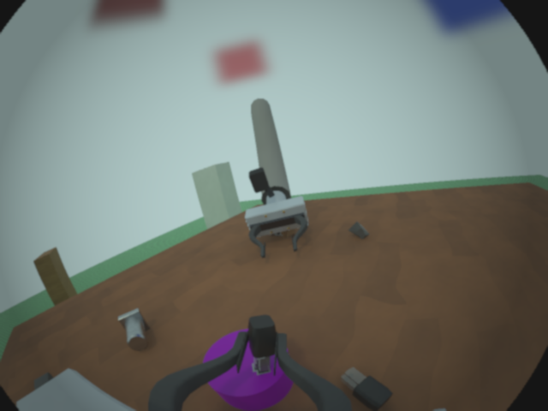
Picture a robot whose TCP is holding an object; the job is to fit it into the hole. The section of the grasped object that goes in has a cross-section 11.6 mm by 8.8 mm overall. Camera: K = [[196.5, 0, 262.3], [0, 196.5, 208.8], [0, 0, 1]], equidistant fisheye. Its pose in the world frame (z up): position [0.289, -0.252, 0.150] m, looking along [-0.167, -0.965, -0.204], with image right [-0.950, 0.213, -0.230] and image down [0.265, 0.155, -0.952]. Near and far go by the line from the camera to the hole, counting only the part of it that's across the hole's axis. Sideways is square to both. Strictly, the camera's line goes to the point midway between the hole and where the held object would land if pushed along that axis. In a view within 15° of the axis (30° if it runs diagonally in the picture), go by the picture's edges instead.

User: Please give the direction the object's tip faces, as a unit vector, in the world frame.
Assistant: [0.25, 0.17, -0.95]

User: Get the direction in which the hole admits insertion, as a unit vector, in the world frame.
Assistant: [0.00, 0.00, -1.00]

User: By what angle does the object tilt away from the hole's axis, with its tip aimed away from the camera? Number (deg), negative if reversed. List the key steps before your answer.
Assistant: Tip at (262, 365)
30 mm back along its center line: (261, 331)
If it were straight, that would be at (250, 339)
The difference has a component of 4.8 px further from the camera
At about 1.19 px/mm, that's 4.8 / 1.19 = 4.0 mm
Its rear end leans asin(4.0 / 30) = 8° that way, so its tip points nearer to the camera
Answer: -8

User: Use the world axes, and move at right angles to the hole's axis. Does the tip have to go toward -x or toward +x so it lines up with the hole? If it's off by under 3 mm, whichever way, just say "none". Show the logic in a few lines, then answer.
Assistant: Move to the right ≈ -0.2 mm, along [-0.99, -0.13, 0.00]
Move further from the camera ≈ 1.5 mm, along [0.13, -0.99, 0.00]
x: -0.2 × -0.99 + 1.5 × 0.13 = 0.4 mm
Answer: none

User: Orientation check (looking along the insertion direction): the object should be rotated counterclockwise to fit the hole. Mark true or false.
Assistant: False

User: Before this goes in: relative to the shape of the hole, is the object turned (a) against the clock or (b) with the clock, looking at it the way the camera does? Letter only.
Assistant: a

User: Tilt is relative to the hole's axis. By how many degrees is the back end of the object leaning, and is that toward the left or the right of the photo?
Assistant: 16°, toward the right.

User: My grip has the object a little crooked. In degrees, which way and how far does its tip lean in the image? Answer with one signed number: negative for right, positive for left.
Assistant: 16°

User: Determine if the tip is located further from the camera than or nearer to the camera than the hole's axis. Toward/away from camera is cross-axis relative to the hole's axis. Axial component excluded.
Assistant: Nearer

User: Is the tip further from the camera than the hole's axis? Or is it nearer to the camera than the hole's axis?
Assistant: Nearer

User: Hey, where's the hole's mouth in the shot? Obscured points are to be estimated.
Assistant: (262, 365)

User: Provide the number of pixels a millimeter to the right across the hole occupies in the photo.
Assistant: 1.5

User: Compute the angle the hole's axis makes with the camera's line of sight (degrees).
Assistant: 35 degrees

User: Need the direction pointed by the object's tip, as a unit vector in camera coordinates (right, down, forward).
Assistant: [0.02, 1.00, -0.01]

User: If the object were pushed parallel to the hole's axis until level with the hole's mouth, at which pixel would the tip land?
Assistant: (263, 367)
